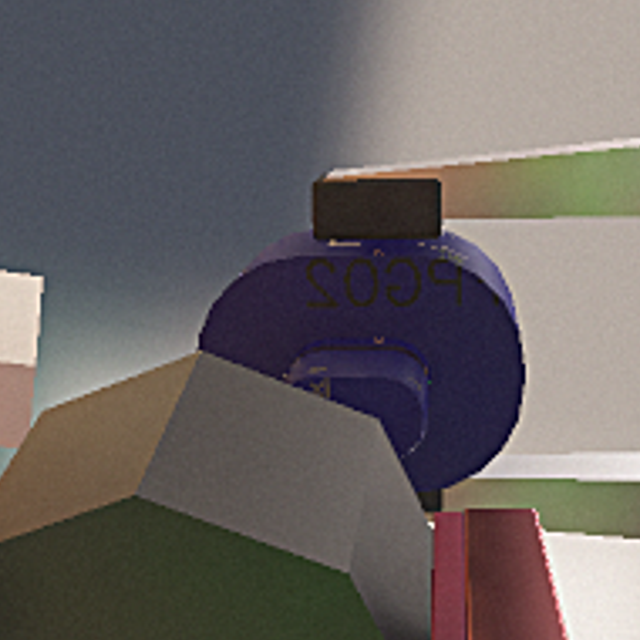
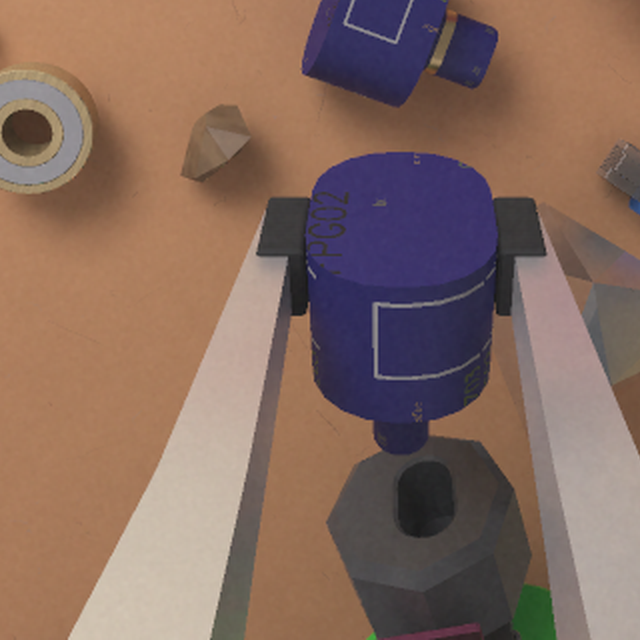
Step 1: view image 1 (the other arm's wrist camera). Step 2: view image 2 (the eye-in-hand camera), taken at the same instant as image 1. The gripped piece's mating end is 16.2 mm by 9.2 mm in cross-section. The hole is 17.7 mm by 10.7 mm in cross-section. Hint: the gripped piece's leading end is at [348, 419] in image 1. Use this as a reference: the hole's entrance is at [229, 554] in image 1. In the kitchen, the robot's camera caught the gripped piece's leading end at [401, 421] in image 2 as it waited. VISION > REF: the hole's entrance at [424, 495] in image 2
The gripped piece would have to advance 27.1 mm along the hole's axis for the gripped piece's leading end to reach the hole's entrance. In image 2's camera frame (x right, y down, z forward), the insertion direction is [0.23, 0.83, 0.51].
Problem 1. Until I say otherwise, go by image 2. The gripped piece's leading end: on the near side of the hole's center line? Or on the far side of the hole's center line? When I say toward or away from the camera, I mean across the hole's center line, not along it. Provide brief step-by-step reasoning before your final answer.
Image 2: tip at [401, 421], hole at [424, 495]
Image 1: tip at [348, 419], hole at [229, 554]
Let g be the gap along the axis, d the offset away from image 2's camera, and s the offset to the right in image 2
s ≈ 0.2 mm
In image 2 it looks 12.4 mm out along the axis: 0.66 g + 0.75 d = 12.4
In image 1 it looks 7.2 mm across the axis (right is positive): -0.99 d + 0.13 s = 7.2
Solving: g = 27.0 mm, d = -7.2 mm
So: Near side
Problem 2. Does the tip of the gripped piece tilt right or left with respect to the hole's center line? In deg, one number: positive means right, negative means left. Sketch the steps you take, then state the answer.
Tip at [401, 421]
30 mm back along its center line: [401, 276]
If it were straight, that would be at [355, 286]
The difference has a component of 46.4 px right
At about 6.5 px/mm, that's 46.4 / 6.5 = 7.1 mm
Its back end leans asin(7.1 / 30) = 14° that way, so its tip points left
So: -14
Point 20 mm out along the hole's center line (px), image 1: [267, 437]
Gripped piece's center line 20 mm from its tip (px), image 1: [361, 374]
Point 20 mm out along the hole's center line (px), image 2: [399, 421]
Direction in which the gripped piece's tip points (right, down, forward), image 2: [0.00, 0.88, 0.48]
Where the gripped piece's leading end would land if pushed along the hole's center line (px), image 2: [435, 524]
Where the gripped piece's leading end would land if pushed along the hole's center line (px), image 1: [311, 574]
